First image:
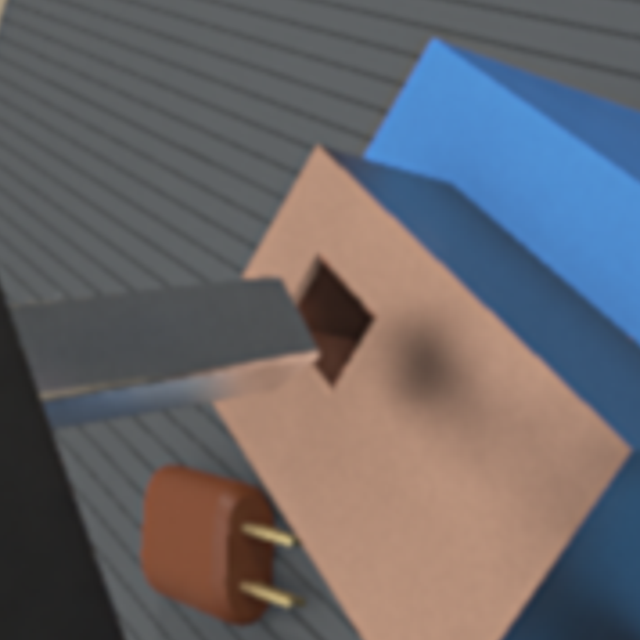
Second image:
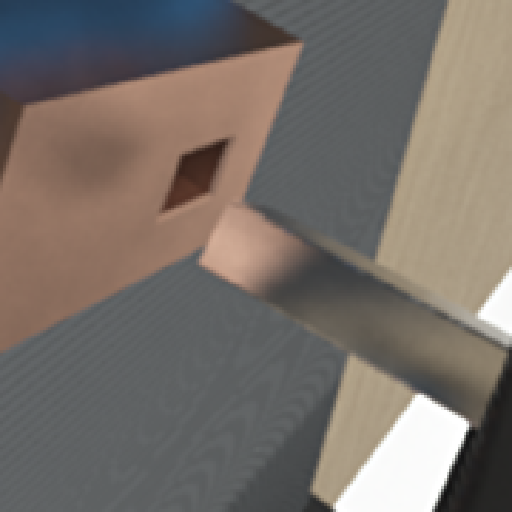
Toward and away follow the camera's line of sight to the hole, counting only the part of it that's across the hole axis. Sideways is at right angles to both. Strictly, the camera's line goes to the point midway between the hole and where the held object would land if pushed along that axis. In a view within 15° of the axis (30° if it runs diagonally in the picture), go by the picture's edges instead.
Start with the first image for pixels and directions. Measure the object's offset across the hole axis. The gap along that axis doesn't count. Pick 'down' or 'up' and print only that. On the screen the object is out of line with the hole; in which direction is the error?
down
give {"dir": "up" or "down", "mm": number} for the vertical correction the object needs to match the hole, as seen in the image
{"dir": "up", "mm": 2.3}
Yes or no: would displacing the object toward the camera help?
No
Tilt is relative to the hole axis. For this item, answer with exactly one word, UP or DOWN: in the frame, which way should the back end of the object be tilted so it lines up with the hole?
UP
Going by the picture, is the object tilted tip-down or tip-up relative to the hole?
tip-up
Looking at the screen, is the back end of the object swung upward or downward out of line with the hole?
downward
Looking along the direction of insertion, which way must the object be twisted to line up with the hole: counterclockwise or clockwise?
counterclockwise
